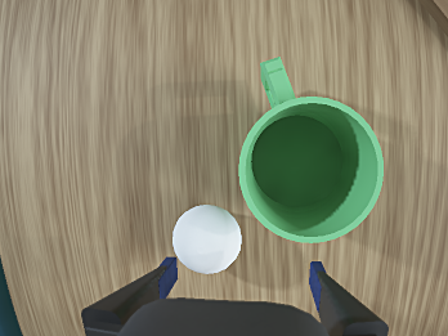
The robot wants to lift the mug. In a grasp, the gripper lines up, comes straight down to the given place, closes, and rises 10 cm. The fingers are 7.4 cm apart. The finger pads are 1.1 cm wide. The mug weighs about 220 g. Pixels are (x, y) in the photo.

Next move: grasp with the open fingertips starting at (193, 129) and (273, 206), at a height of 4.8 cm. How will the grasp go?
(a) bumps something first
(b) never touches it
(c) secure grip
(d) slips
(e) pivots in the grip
a
